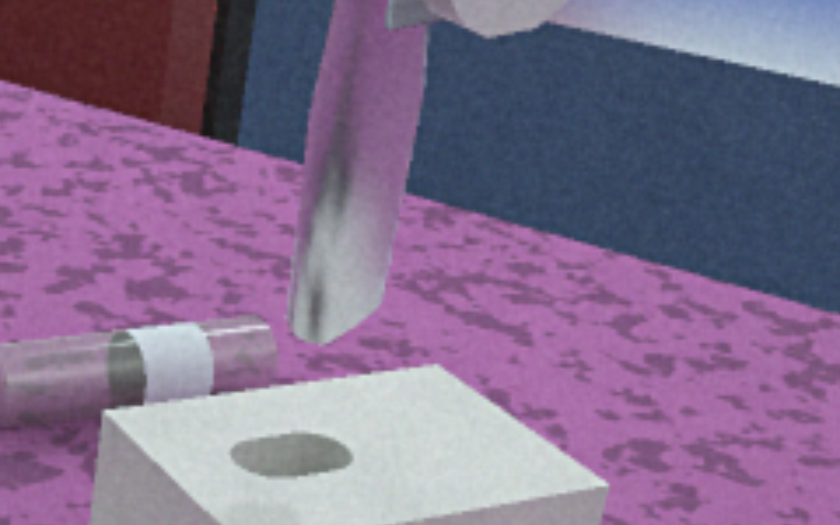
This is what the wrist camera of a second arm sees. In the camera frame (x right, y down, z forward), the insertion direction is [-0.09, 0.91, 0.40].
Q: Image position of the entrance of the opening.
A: (291, 454)
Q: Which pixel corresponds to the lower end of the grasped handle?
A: (332, 322)
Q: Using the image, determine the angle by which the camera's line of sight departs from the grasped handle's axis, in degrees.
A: 31°
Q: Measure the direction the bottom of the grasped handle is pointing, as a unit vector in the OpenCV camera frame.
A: [0.04, 0.52, 0.85]
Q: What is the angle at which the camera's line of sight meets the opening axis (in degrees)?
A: 63°
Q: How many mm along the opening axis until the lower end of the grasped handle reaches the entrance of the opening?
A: 18 mm
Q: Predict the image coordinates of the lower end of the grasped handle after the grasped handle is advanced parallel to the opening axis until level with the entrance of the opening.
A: (310, 452)
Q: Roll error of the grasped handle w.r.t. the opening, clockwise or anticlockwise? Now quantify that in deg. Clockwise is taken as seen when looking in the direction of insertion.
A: anticlockwise, 9°
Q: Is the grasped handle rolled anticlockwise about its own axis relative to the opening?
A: yes
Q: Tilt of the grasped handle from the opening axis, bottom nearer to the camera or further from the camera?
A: further
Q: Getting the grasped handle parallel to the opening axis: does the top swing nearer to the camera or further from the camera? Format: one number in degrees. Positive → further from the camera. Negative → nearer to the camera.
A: 36
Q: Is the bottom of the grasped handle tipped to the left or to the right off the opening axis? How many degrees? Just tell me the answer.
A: 0°
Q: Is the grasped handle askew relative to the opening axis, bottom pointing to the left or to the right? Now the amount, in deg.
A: 0°
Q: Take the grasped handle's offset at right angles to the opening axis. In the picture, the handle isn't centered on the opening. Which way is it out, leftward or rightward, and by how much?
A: Rightward, 2 mm
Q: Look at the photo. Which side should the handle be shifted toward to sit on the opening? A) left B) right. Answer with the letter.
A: A
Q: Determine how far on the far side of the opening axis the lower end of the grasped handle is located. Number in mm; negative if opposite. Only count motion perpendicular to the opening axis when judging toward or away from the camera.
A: 1
